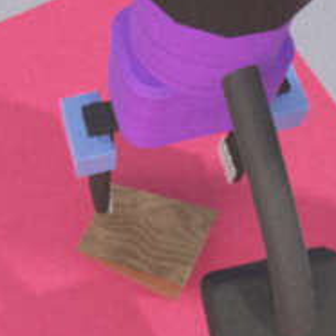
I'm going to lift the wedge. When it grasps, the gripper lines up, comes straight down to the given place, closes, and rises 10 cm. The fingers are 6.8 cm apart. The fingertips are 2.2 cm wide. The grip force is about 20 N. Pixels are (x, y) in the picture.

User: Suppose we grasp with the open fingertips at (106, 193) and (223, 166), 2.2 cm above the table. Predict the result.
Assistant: It slips out of the fingers as they lift.
